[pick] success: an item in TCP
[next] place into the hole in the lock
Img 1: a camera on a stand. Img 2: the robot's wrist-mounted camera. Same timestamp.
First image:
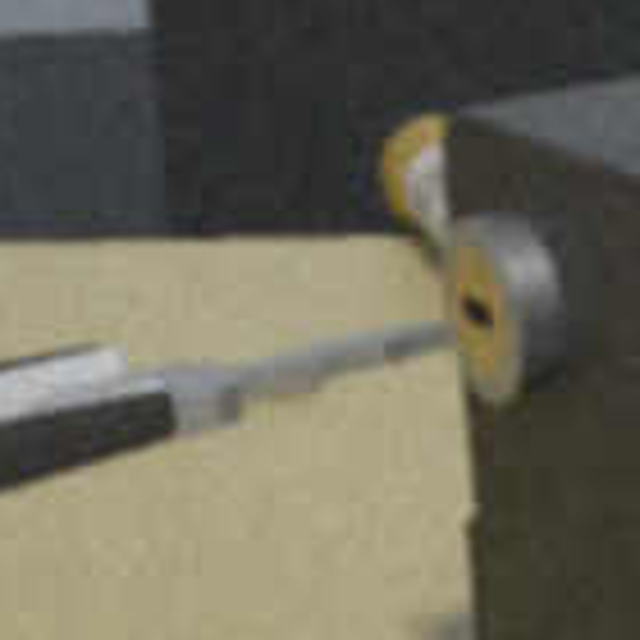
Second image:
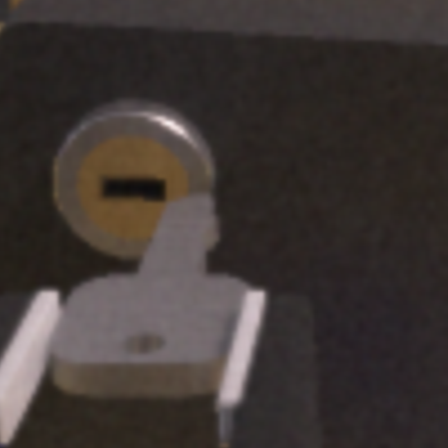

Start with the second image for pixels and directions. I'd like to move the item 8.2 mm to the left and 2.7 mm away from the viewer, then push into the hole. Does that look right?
Not yet. Tilt the item's tail end 5 degrees to the right and 5 degrees toward the viewer, pivoting on its leading end. Turn it 5 degrees clockwise, as seen from its tail end. Then make that move, and push it straight in.
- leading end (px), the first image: [446, 333]
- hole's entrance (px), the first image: [477, 312]
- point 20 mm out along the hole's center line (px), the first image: [292, 350]
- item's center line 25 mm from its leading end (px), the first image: [198, 394]
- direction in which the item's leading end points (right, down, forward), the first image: [0.94, -0.20, 0.29]
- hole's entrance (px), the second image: [133, 188]
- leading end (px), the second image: [202, 203]
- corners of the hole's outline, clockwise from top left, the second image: [100, 175], [165, 178], [165, 201], [101, 198]
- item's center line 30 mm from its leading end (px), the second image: [156, 327]
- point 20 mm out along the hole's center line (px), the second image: [115, 251]
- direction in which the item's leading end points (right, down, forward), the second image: [0.00, -0.49, 0.87]
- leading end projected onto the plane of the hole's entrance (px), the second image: [205, 183]
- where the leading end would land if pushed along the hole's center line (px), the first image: [512, 319]
